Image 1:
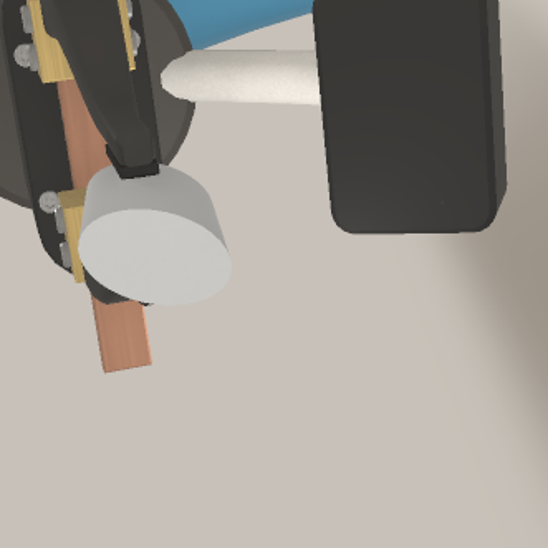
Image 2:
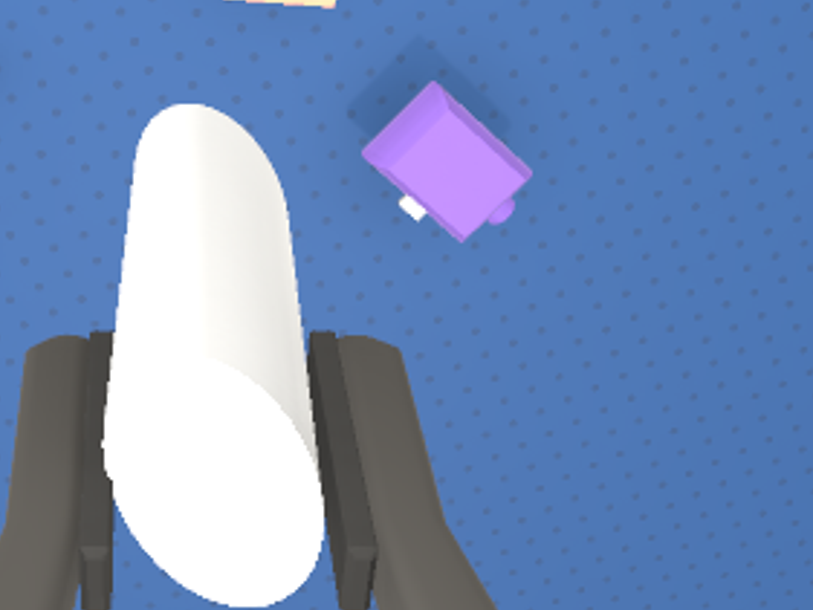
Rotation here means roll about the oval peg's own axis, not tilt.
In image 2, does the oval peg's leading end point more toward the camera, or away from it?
away

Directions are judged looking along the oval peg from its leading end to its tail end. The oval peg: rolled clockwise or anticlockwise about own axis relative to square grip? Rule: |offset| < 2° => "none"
clockwise
